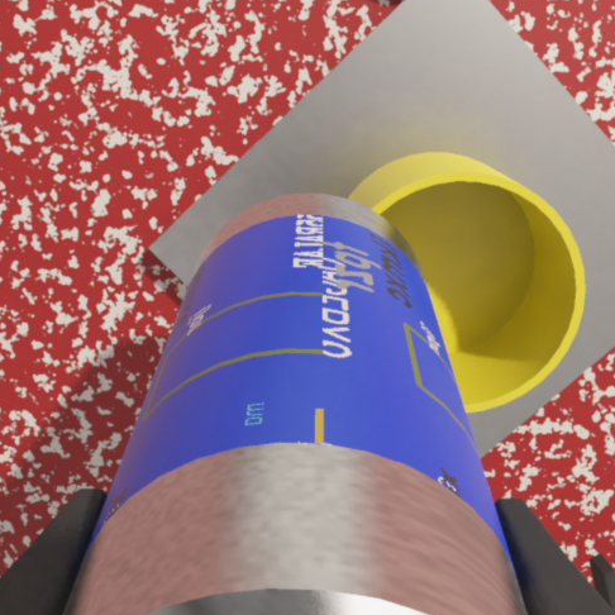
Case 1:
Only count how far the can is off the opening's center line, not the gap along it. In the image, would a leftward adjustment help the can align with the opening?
No
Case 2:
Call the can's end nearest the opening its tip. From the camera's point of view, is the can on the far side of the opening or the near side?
The near side
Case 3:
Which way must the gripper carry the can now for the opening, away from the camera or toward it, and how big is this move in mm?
Away from the camera, 10.3 mm.
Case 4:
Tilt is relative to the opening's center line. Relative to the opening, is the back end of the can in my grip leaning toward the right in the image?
No
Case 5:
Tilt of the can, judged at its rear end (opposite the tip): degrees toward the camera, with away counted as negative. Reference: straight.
-8°
